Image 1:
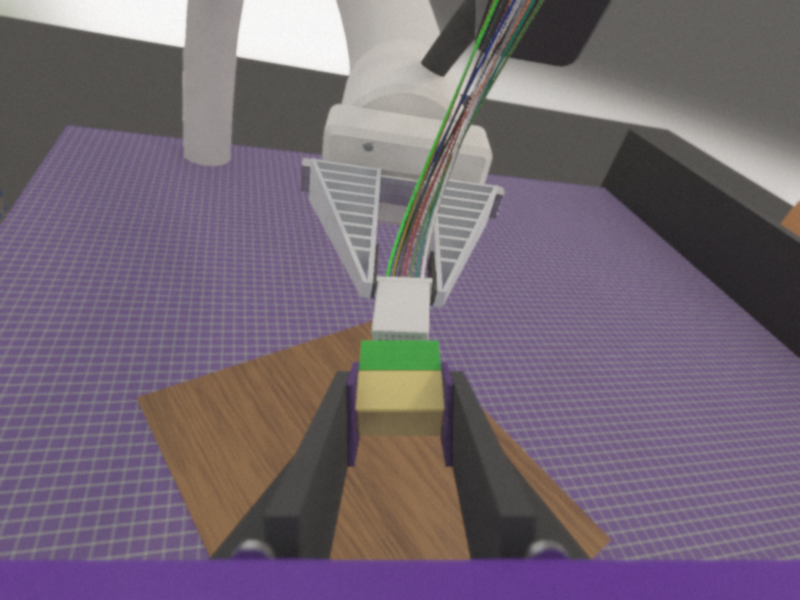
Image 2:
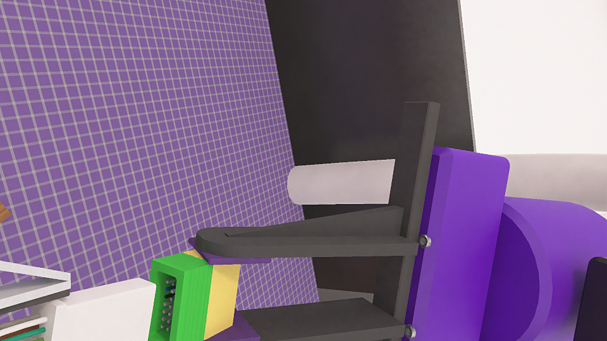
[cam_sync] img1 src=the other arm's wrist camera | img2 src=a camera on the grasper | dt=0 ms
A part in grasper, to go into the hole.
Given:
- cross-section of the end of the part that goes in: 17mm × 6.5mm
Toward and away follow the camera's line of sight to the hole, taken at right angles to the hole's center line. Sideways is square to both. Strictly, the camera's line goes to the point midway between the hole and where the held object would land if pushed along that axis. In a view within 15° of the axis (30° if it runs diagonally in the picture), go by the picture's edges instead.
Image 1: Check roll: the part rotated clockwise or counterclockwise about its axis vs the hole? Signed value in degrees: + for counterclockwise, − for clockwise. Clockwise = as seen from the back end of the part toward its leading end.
0
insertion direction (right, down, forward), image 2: [0.47, 0.00, 0.88]
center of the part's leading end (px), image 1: (399, 338)
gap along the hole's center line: 6.4 mm
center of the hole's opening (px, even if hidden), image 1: (400, 354)

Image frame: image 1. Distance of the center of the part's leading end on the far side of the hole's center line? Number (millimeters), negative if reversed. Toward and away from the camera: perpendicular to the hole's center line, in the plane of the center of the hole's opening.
0.1

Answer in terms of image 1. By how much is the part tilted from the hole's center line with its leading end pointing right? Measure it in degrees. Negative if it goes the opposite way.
-3

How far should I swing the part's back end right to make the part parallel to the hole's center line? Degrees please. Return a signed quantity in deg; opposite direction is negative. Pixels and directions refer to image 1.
-3
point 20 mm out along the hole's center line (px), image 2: (90, 334)
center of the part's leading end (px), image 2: (142, 314)
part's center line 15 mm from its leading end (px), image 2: (85, 333)
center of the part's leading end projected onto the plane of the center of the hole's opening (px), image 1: (399, 354)
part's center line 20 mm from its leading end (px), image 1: (403, 294)
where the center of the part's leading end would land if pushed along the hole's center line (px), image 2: (162, 307)
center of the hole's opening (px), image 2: (162, 307)

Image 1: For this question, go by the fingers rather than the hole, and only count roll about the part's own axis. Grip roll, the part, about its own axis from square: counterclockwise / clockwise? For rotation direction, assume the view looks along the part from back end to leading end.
clockwise
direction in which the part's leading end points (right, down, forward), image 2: [0.45, 0.05, 0.89]
